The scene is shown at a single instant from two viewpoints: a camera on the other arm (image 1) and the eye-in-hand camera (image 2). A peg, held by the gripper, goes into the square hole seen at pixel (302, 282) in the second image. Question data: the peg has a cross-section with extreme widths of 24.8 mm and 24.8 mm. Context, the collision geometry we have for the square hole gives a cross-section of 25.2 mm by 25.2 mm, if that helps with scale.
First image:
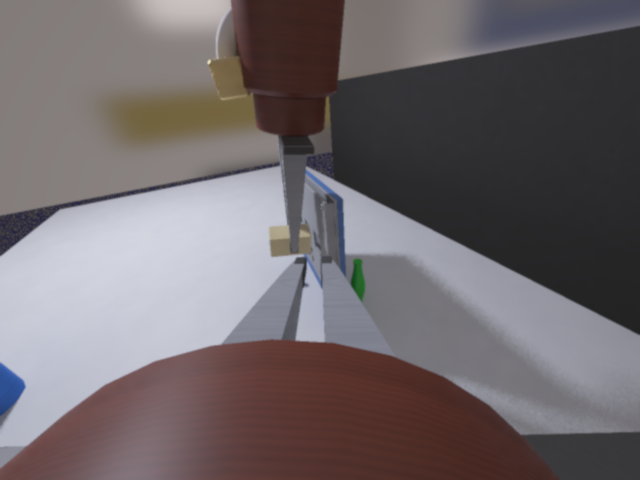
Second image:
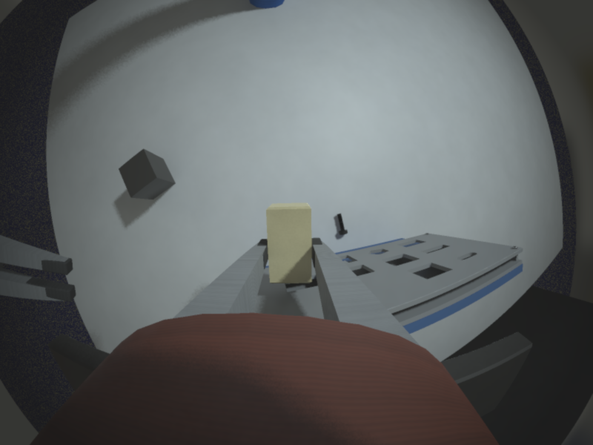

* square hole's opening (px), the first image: (317, 242)
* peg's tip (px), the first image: (309, 238)
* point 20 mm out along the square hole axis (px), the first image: (301, 246)
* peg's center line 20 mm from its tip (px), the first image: (292, 239)
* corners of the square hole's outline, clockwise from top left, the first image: (313, 229), (319, 238), (321, 256), (315, 246)
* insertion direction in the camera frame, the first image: [0.94, -0.24, 0.24]
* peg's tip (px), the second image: (291, 276)
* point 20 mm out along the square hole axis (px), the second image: (298, 255)
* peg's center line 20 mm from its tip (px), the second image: (290, 246)
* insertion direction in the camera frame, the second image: [0.16, 0.98, 0.07]
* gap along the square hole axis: 10.9 mm
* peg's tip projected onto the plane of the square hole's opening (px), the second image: (293, 291)
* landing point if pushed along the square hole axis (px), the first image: (318, 236)

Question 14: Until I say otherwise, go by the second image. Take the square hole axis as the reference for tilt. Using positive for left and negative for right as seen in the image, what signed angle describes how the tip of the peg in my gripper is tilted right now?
7°

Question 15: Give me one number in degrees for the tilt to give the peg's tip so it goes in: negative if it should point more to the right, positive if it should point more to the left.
-7°

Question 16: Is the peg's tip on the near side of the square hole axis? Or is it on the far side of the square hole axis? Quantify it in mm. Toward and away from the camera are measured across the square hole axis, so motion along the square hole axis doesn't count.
14.6 mm to the near side

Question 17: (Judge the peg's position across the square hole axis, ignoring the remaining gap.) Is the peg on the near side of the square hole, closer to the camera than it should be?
Yes

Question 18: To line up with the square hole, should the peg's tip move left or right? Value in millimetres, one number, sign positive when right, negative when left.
7.0

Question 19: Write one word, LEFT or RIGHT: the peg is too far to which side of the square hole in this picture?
LEFT

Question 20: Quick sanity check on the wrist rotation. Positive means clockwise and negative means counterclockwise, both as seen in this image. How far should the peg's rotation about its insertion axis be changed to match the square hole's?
-8°

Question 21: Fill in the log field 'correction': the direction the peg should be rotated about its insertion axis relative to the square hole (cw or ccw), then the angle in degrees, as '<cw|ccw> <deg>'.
ccw 8

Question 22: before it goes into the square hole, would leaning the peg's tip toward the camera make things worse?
no

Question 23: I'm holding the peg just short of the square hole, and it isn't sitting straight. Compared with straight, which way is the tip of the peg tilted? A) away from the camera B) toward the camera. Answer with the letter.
A
